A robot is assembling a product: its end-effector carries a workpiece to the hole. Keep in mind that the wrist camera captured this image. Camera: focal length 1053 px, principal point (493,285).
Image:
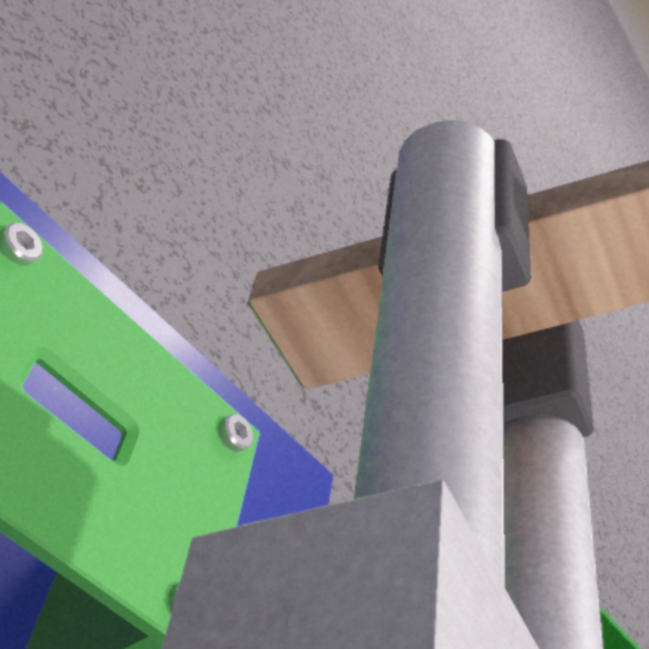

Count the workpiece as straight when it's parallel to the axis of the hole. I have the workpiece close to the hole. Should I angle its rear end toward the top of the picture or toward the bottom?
Top
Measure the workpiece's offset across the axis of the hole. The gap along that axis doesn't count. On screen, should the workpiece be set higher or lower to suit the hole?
higher
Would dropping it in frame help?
No
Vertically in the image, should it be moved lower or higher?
Higher
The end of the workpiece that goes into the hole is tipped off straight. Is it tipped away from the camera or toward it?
toward
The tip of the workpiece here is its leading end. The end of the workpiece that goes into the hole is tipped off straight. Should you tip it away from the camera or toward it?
away
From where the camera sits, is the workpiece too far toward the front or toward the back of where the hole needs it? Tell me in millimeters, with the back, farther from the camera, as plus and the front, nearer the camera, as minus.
-2.0 mm
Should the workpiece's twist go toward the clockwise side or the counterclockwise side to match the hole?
clockwise
